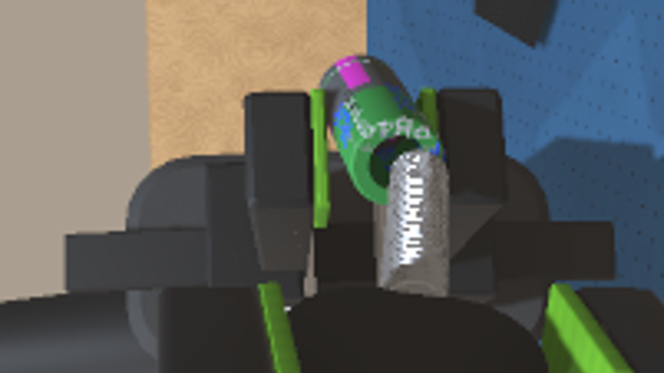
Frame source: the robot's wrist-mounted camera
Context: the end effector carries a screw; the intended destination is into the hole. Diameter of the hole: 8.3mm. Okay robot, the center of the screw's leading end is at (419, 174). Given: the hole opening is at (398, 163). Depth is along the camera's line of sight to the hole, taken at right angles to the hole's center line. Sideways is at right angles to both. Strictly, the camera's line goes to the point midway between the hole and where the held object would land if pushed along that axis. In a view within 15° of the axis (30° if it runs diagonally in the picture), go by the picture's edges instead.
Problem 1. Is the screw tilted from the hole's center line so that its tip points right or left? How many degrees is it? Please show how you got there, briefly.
Tip at (419, 174)
30 mm back along its center line: (414, 302)
If it were straight, that would be at (485, 292)
The difference has a component of 67.5 px left
At about 8.93 px/mm, that's 67.5 / 8.93 = 7.6 mm
Its tail end leans asin(7.6 / 30) = 15° that way, so its tip points right
Final answer: right, 15 degrees

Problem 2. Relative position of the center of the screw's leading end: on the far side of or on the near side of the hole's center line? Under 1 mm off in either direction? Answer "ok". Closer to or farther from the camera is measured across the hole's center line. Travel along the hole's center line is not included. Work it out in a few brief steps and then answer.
Tip at (419, 174), hole at (398, 163)
Gap along the axis ≈ 2.6 mm
Pushed straight in, it lands at (414, 166)
Its miss has a component of 10.5 px to the far side
Scale that way ≈ 6.47 px/mm
Offset = 10.5 / 6.47 = 1.6 mm
Final answer: far side
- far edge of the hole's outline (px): (411, 186)
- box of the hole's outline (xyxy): [368, 135, 428, 190]
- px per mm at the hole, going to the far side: 6.5
